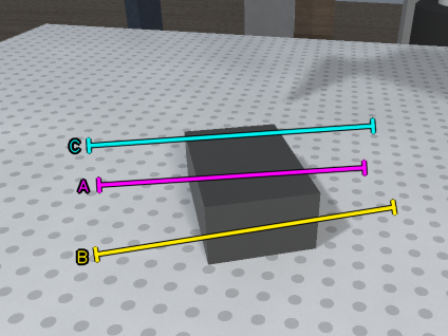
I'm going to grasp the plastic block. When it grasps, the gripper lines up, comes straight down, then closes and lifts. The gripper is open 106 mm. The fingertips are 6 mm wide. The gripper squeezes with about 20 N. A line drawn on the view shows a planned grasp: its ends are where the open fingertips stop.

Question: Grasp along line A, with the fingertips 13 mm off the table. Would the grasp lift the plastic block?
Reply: Yes
